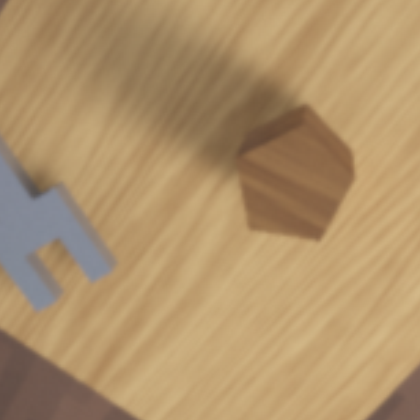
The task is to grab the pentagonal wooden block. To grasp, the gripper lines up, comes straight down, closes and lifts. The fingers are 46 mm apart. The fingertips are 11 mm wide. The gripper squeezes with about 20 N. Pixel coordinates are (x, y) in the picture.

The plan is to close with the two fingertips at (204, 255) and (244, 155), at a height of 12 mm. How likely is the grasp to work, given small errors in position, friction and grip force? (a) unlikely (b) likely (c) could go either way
a
